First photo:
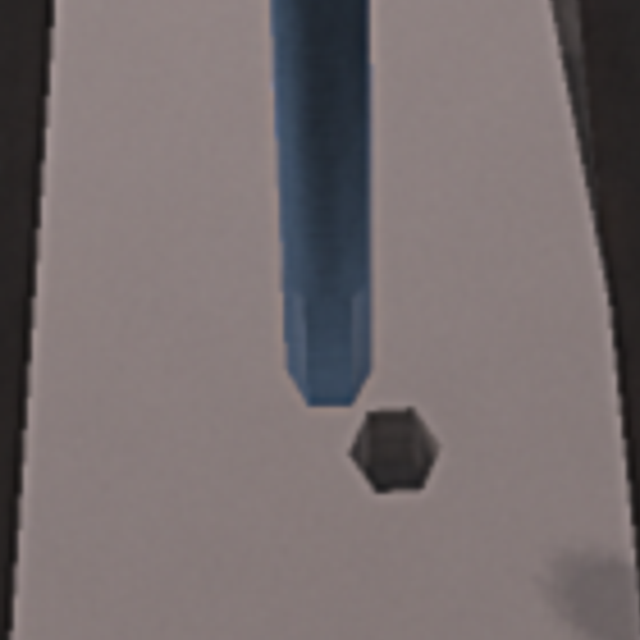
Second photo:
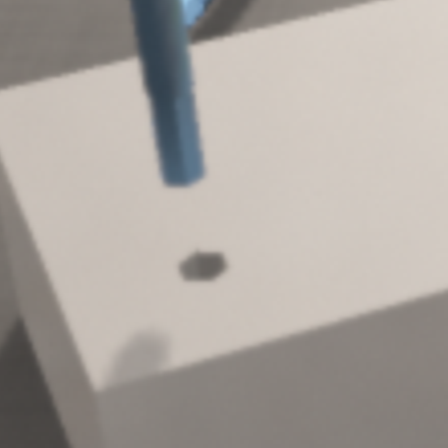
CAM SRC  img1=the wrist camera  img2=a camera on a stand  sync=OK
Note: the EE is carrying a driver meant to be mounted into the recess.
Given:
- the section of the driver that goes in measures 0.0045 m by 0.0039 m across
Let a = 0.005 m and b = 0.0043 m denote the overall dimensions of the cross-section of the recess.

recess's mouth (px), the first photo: (395, 449)
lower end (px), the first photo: (329, 371)
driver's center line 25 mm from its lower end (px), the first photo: (321, 70)
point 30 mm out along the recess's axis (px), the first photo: (399, 103)
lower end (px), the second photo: (183, 176)
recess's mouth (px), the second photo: (203, 266)
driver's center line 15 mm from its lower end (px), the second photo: (162, 39)
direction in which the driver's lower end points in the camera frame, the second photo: [0.00, 0.83, 0.56]
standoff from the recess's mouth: 8.1 mm
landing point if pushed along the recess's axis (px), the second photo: (193, 245)
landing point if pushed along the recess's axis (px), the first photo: (330, 455)
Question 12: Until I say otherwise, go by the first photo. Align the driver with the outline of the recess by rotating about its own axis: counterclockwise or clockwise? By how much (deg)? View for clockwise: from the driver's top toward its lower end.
counterclockwise, 4 degrees
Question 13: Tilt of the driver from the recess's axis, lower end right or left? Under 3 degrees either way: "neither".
neither
